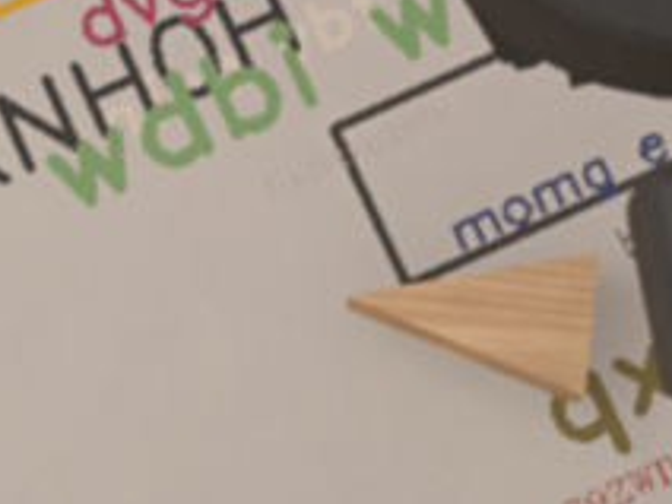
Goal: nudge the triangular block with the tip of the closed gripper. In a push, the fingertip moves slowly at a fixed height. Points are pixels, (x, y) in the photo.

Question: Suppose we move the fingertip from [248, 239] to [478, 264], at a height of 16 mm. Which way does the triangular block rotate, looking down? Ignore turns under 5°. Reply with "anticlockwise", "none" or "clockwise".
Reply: none
